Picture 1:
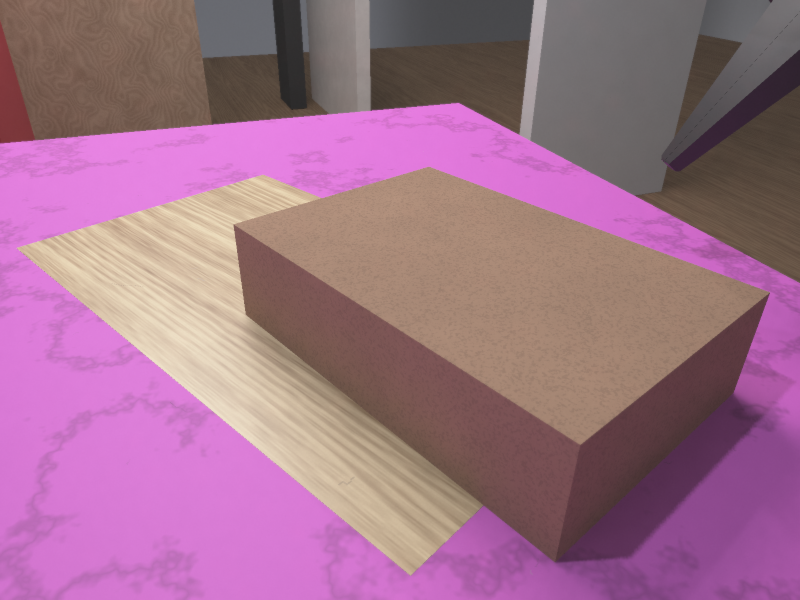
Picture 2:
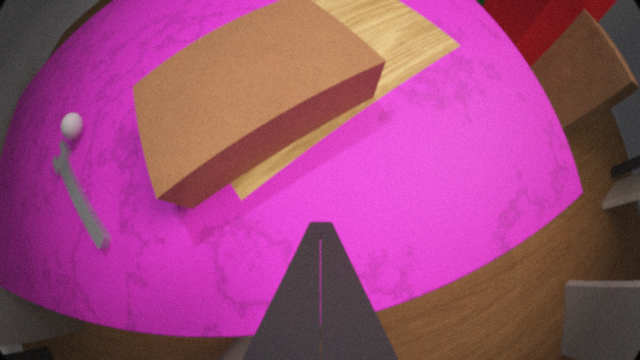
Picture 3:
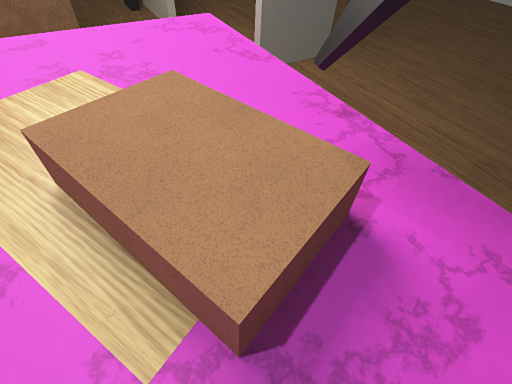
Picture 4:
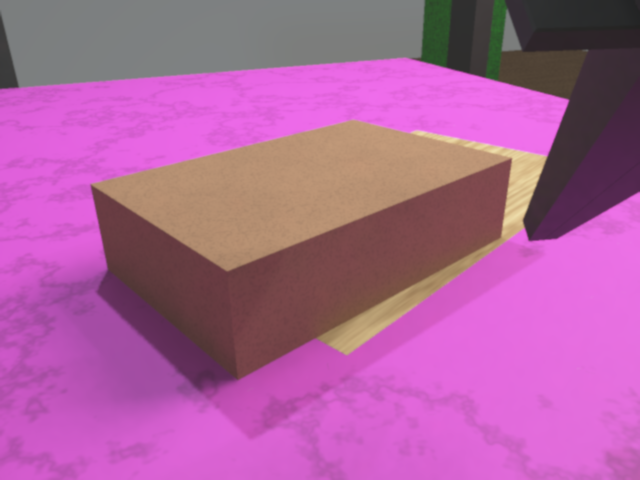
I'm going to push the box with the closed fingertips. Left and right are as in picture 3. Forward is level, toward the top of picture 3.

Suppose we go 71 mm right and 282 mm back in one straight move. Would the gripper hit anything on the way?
No.
